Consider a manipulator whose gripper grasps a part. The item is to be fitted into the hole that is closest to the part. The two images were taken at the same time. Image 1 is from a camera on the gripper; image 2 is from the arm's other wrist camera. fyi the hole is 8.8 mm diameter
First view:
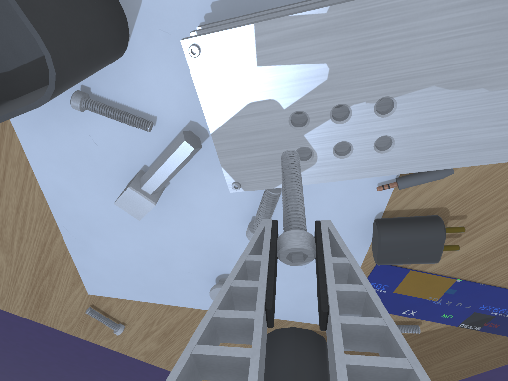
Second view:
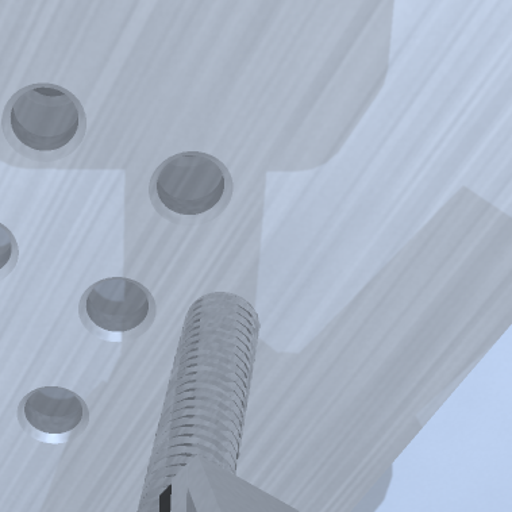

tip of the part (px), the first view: [290, 156]
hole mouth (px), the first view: [299, 120]
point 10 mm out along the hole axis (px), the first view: [299, 129]
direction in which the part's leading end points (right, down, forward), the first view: [0.04, -0.71, 0.70]
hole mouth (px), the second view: [190, 189]
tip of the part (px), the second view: [222, 322]
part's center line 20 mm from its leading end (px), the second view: [199, 431]
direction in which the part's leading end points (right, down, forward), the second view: [0.25, -0.57, 0.79]
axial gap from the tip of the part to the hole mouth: 36 mm
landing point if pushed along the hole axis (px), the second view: [210, 166]
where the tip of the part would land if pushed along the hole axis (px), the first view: [291, 120]
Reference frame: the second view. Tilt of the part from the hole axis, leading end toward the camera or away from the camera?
away
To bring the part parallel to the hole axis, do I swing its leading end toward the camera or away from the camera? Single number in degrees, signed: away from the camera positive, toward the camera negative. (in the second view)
-3
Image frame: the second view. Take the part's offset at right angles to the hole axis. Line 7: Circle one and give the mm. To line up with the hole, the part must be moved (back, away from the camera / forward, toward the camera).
Back, away from the camera, 3 mm
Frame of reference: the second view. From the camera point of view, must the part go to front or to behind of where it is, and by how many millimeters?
To behind, 3 mm
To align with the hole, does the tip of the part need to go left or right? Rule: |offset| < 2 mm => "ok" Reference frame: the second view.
left
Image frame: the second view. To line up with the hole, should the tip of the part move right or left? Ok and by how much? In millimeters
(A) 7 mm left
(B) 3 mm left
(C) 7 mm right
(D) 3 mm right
B
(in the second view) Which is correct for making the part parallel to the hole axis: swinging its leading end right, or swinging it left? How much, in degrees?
left, 8 deg
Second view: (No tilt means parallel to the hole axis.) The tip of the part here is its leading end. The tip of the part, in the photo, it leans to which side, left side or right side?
right
